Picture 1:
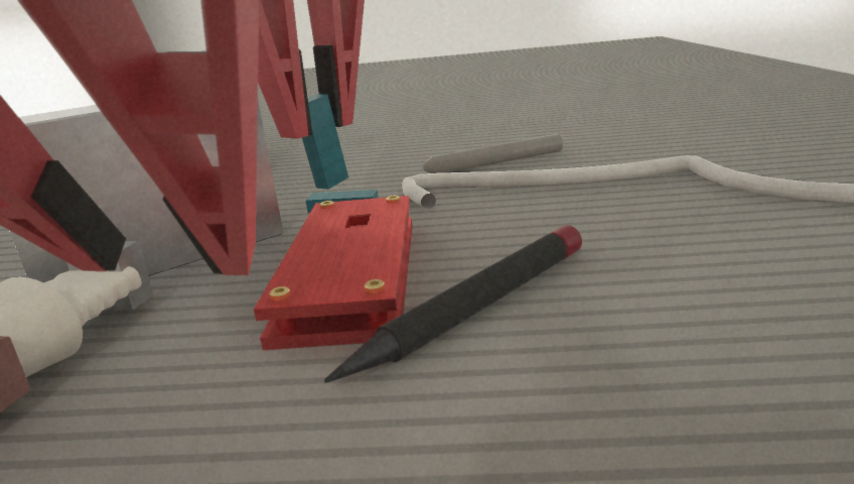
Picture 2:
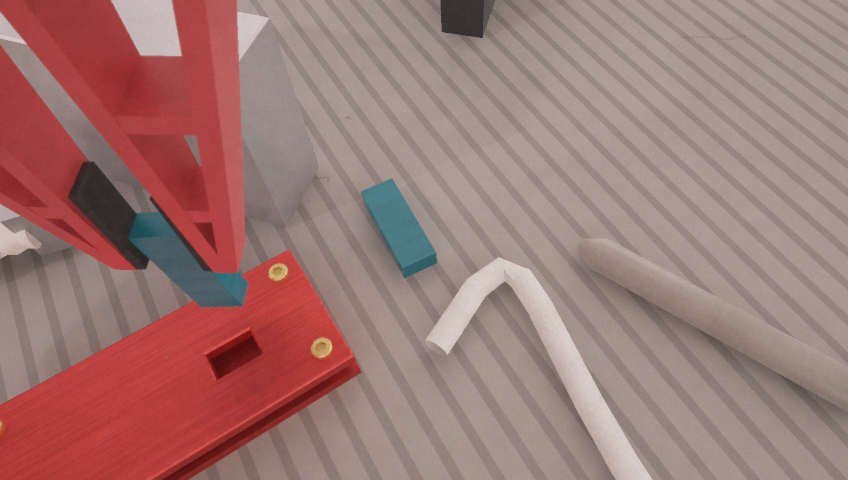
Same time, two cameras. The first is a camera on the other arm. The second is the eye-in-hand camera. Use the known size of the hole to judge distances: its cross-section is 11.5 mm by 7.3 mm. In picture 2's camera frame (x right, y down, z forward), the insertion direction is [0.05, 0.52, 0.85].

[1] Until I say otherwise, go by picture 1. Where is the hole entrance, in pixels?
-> x=357, y=220
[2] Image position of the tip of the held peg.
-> x=332, y=182
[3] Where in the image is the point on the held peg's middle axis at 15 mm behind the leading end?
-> x=321, y=140
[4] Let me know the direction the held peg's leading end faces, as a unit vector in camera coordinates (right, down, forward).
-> [0.18, 0.88, 0.43]
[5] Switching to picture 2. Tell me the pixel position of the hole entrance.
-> x=233, y=353
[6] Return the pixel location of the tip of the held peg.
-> x=225, y=295
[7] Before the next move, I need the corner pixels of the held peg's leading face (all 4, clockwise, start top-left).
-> x=207, y=284, x=248, y=283, x=243, y=306, x=201, y=307
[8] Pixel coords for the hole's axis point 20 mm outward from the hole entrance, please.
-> x=200, y=319
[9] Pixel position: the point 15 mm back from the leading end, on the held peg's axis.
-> x=192, y=261
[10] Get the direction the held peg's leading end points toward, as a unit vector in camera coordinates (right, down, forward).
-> [0.16, 0.54, 0.82]
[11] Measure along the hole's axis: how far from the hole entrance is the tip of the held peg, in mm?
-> 12 mm
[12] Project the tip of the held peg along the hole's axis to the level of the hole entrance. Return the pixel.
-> x=242, y=317
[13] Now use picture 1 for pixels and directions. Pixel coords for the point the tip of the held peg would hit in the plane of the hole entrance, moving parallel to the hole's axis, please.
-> x=337, y=217
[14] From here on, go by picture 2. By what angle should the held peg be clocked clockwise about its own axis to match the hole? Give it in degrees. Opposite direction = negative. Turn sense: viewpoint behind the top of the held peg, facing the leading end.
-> -35
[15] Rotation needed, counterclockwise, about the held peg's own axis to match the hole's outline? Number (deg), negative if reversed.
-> 35
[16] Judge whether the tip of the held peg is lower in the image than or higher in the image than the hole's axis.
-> Higher
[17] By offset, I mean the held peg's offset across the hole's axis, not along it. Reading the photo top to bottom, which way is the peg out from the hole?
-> Toward the top
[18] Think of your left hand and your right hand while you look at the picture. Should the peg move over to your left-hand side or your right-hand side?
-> It should move over to the left-hand side.
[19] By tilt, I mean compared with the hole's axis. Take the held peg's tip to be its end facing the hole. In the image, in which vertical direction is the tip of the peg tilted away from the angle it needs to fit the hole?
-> Down
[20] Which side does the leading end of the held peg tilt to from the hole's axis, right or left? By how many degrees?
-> 6 deg right
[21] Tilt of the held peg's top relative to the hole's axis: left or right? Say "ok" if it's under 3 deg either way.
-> Left
